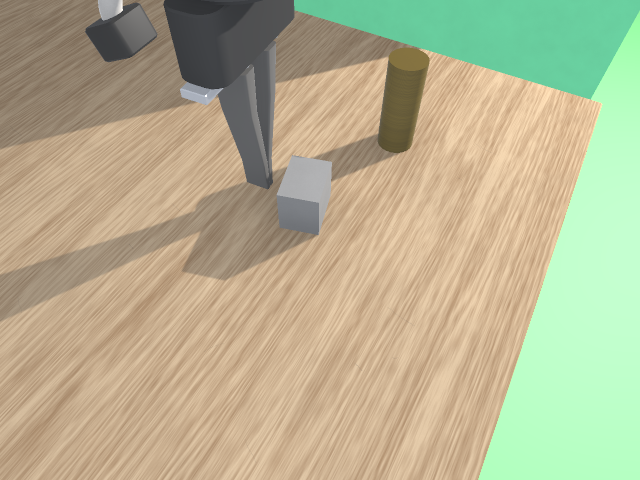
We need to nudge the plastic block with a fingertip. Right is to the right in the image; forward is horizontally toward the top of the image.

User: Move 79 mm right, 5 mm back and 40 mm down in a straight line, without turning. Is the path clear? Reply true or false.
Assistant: false
